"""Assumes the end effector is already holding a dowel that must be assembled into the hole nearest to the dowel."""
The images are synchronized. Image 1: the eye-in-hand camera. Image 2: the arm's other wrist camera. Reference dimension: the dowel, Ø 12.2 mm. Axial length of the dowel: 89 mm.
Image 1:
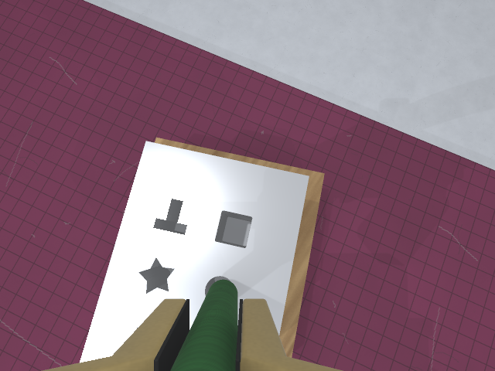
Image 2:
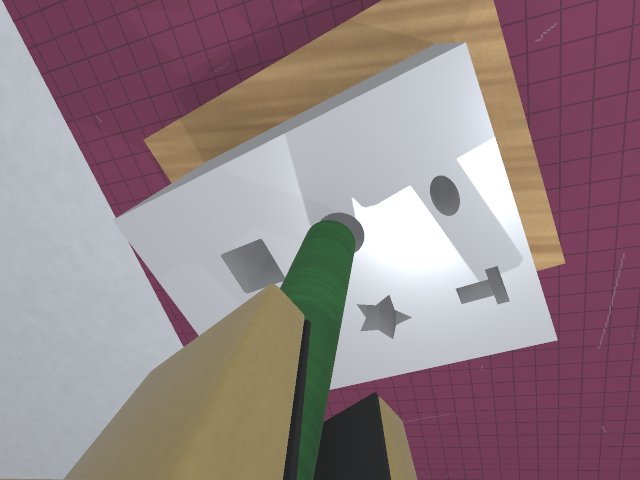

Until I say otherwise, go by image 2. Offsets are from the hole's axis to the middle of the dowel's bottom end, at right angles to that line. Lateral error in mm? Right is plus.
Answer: -2 mm

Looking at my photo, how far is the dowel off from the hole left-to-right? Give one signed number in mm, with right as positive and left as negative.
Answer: -2 mm

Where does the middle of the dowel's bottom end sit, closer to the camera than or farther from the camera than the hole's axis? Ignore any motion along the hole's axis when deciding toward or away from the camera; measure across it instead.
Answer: closer

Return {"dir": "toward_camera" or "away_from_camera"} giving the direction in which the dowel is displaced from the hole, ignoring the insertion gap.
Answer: {"dir": "toward_camera"}

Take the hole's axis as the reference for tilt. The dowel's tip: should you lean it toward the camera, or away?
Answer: toward

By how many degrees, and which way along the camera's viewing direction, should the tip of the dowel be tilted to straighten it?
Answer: 3° toward the camera
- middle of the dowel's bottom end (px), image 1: (223, 294)
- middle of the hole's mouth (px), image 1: (219, 291)
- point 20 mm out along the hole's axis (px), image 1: (214, 300)
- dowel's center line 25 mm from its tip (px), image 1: (219, 312)
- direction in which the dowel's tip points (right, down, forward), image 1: [-0.03, 0.15, 0.99]
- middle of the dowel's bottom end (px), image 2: (330, 243)
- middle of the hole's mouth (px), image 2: (339, 235)
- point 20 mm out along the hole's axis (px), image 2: (328, 276)
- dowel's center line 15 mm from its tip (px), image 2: (319, 274)
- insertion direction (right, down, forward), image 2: [0.17, -0.45, 0.88]
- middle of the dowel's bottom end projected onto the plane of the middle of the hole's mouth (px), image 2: (334, 228)
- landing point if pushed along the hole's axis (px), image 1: (224, 291)
